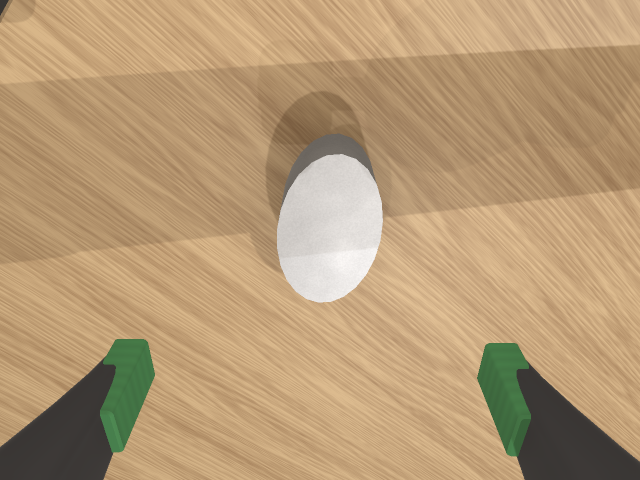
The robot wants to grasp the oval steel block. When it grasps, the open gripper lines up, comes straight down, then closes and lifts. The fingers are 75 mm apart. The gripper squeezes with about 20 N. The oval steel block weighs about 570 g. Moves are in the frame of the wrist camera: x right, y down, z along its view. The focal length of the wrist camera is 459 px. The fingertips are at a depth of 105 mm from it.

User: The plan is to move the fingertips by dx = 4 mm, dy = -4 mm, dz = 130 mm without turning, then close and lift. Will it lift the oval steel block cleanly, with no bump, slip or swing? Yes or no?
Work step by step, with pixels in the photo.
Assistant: Open fingertips: (253, 285) and (400, 286)
Their height above the table: 10 mm
Way in: clear.
The fingers overlap it by 18 mm from their tips.
They meet a corner or a slope.
That's too steep for friction to hold.
Answer: No
